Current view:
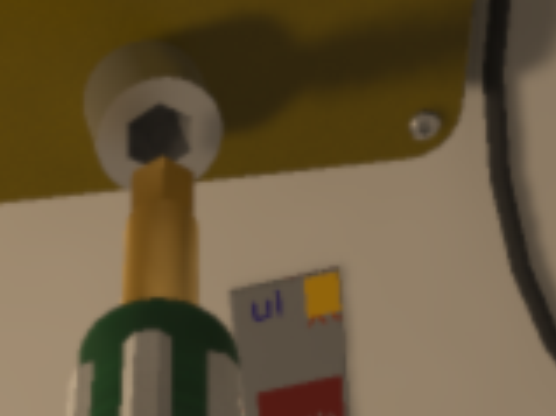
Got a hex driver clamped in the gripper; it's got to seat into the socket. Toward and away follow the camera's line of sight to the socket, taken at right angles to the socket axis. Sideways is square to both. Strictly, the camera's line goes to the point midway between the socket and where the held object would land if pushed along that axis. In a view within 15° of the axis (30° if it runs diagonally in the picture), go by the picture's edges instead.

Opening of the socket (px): [159, 137]
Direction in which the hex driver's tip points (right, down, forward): [0.07, -0.69, 0.72]

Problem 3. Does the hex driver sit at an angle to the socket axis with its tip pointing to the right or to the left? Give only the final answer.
Right
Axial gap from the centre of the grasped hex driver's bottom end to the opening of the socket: 9.5 mm
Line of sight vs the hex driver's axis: 32°
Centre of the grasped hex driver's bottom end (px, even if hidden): [163, 184]
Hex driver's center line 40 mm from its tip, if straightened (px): [232, 360]

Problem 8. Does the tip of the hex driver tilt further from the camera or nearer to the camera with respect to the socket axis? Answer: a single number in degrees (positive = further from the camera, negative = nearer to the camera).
0
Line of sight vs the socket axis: 28°

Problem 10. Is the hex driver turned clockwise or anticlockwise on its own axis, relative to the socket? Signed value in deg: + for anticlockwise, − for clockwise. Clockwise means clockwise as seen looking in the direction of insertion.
-1

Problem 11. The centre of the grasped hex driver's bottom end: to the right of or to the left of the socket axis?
Left

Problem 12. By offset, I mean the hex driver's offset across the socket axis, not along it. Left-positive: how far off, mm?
1.8 mm
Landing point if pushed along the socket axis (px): [149, 150]
